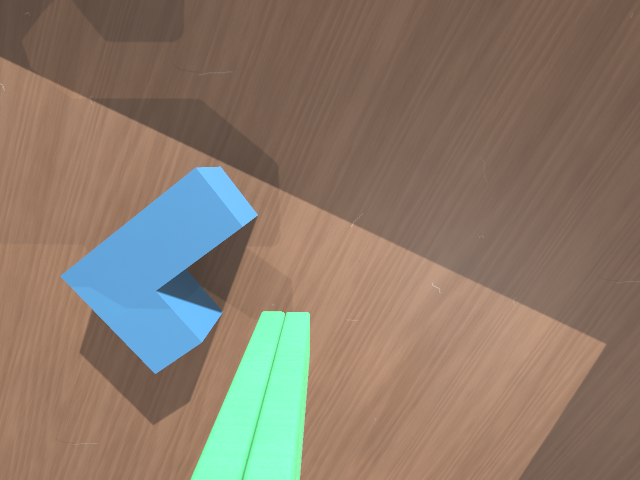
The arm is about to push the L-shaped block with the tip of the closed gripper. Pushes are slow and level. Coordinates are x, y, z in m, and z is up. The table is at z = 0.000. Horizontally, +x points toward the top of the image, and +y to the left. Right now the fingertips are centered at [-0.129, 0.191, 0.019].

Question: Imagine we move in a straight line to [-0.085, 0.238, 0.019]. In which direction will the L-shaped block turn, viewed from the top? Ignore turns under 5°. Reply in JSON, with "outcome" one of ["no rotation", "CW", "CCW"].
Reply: {"outcome": "CCW"}

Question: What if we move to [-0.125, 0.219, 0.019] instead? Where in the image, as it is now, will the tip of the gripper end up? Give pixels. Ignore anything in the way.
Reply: [222, 323]

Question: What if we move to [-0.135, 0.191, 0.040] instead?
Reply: [279, 378]
